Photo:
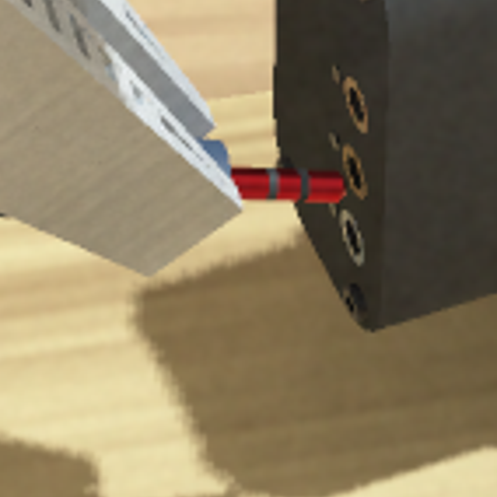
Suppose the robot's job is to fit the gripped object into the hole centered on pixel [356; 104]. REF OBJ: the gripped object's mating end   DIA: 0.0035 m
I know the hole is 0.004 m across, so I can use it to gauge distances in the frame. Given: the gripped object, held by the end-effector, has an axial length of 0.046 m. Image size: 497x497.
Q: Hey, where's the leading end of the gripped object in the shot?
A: (341, 187)

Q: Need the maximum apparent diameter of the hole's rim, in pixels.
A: 38 px

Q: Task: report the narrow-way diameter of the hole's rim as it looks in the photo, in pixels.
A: 10 px

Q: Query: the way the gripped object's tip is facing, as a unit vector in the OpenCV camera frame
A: [0.96, 0.06, 0.29]

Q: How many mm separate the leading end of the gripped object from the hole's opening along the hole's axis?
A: 4.4 mm

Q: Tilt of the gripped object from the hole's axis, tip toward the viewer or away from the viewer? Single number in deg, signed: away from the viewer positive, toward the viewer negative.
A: +7

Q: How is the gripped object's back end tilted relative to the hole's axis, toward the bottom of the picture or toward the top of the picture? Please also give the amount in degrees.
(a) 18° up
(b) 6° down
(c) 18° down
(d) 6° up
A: a

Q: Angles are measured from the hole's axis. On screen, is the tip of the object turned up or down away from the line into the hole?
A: down

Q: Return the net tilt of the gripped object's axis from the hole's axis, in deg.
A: 19°
